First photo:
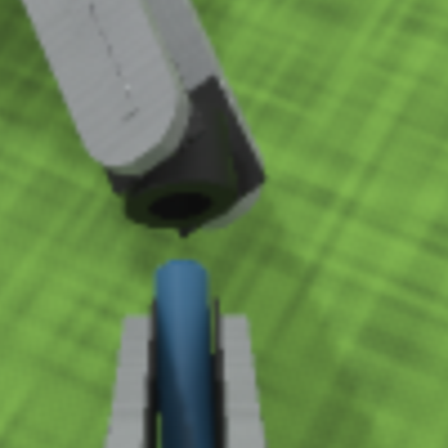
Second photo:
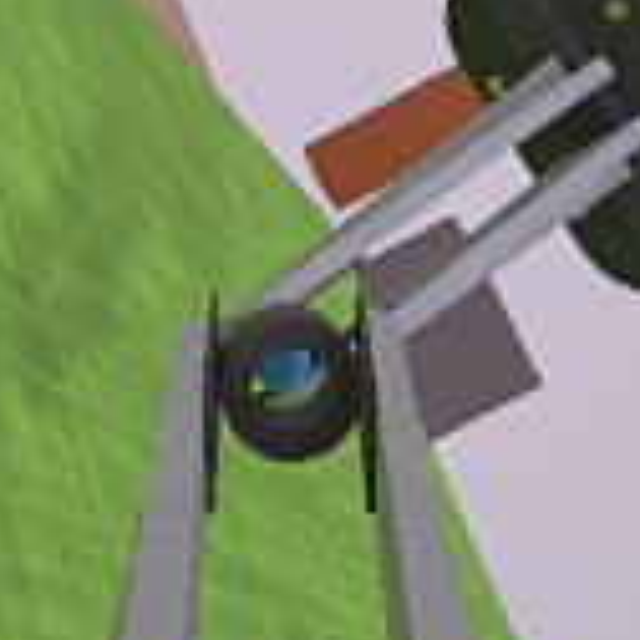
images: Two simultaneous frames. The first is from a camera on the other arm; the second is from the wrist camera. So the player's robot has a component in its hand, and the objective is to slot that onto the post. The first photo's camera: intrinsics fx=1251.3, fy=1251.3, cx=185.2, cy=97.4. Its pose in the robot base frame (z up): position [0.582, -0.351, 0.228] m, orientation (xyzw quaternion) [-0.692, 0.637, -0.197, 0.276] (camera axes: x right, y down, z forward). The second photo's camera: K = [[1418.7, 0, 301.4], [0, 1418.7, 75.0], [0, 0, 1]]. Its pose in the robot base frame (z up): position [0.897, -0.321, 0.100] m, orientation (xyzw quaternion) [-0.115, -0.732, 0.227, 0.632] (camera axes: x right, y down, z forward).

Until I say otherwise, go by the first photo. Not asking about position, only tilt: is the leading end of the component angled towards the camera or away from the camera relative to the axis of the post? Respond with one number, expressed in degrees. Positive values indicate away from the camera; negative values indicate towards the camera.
2
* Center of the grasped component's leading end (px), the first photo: (180, 206)
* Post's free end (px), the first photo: (181, 267)
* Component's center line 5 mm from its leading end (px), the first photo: (177, 178)
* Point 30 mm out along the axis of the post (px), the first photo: (175, 106)
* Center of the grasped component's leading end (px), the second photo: (284, 369)
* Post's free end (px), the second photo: (281, 363)
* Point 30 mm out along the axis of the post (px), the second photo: (283, 395)
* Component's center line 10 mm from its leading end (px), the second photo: (290, 383)
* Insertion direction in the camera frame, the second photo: [-0.02, 0.07, 1.00]
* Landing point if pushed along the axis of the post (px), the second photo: (283, 360)
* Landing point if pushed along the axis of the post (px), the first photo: (183, 265)
